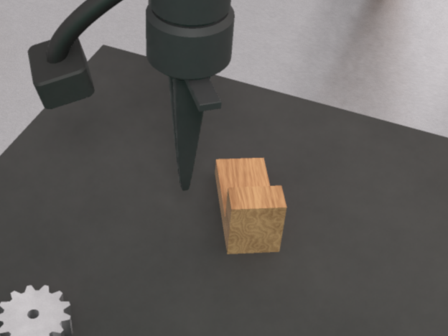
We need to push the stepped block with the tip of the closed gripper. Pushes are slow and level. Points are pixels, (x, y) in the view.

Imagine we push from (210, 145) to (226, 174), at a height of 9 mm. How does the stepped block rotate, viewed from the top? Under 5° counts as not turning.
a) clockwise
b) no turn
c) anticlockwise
b
